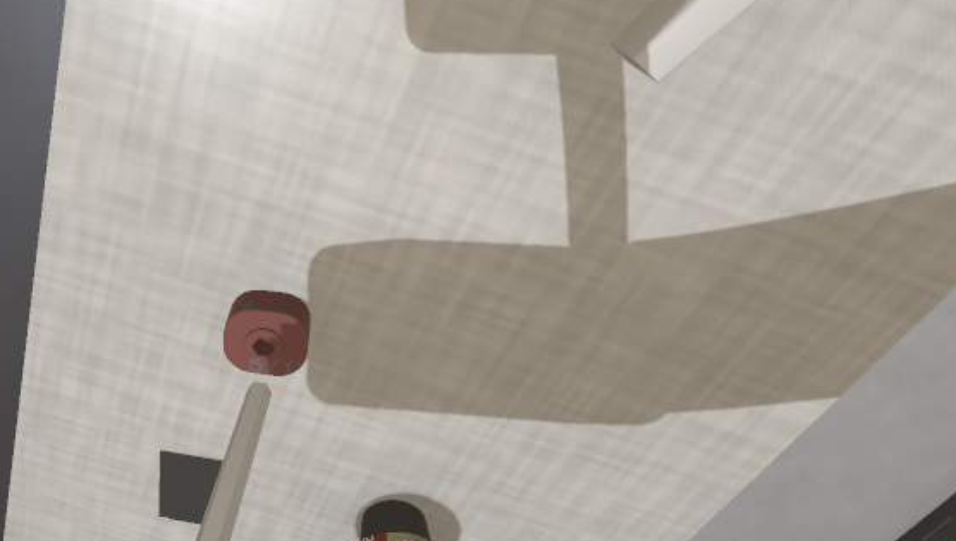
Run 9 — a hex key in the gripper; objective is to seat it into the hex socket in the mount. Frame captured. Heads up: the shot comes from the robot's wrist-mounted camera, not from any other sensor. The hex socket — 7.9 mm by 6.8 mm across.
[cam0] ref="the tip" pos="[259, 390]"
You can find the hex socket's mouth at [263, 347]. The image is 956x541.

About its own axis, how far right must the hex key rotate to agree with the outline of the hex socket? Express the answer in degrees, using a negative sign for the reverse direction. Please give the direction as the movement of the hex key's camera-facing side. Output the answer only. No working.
+3
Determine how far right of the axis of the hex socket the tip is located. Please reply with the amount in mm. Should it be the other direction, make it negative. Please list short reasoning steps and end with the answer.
Tip at [259, 390], hex socket at [263, 347]
Gap along the axis ≈ 27.1 mm
Pushed straight in, it lands at [269, 341]
Its miss has a component of 5.0 px right
Scale that way ≈ 3.03 px/mm
Offset = 5.0 / 3.03 = 1.7 mm
So: +1.7
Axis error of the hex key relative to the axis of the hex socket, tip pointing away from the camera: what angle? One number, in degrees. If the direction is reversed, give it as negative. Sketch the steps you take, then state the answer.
If it were straight, the hex key would be seen about 38° from end-on
It's seen about 36° from end-on
Its tail end leans 38 - 36 = 2° closer to the camera, so its tip points farther from the camera
So: +2
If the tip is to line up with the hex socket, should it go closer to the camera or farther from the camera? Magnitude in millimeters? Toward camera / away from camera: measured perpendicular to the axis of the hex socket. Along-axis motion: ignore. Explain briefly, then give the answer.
Tip at [259, 390], hex socket at [263, 347]
Gap along the axis ≈ 27.1 mm
Pushed straight in, it lands at [269, 341]
Its miss has a component of 7.6 px closer to the camera
Scale that way ≈ 2.52 px/mm
Offset = 7.6 / 2.52 = 3.0 mm
So: Farther, 3.0 mm
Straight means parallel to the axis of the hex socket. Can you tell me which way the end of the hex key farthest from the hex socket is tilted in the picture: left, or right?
Left
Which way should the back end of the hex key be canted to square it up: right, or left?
It should be canted right.
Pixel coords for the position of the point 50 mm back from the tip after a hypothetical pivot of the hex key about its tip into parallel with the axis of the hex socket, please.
[232, 526]
